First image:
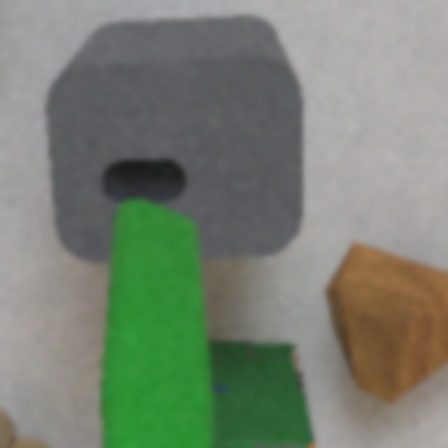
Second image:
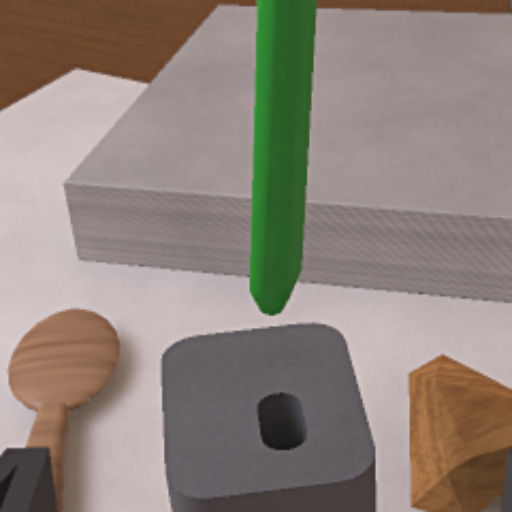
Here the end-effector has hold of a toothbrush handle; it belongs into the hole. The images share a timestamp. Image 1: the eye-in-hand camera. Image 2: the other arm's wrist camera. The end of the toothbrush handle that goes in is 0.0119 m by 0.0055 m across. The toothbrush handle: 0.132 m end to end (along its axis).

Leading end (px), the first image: (156, 216)
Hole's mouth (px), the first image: (144, 181)
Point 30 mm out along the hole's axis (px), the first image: (132, 233)
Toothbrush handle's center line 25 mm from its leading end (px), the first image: (156, 290)
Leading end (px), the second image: (274, 302)
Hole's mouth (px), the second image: (281, 420)
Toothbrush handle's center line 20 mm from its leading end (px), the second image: (280, 174)
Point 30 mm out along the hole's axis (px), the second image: (267, 251)
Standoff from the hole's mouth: 19.7 mm
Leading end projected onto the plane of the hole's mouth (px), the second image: (283, 409)
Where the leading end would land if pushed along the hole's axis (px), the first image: (161, 184)
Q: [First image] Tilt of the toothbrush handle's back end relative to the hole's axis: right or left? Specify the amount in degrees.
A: 2 degrees right
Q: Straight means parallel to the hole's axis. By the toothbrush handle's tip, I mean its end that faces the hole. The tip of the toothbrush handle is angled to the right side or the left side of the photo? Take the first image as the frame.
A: It is angled to the left side.
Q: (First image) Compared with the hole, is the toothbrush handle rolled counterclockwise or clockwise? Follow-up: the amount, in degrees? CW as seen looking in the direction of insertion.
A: 23 degrees clockwise
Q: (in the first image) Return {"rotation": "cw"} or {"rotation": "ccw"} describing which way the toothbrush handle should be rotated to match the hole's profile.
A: {"rotation": "ccw"}
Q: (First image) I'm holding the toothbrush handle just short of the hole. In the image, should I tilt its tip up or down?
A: Down
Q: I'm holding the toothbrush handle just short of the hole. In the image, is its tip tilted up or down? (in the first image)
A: Up
